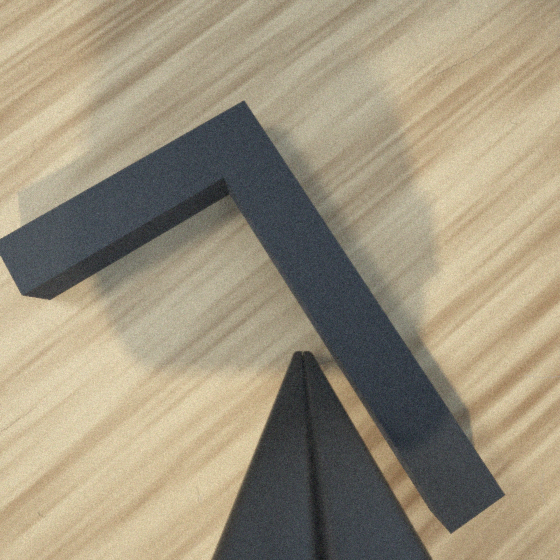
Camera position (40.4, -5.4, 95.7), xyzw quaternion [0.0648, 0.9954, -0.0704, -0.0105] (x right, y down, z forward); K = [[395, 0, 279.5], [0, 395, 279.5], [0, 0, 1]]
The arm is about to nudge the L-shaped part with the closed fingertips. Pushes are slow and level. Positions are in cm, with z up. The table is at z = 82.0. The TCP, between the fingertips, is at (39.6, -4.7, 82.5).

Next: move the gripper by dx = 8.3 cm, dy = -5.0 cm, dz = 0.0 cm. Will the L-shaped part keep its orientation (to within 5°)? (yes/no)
no

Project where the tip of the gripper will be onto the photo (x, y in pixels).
(40, 238)

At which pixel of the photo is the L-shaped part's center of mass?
(263, 273)

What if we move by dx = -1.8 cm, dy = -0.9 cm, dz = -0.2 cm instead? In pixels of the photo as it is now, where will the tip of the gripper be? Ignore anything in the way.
(350, 322)
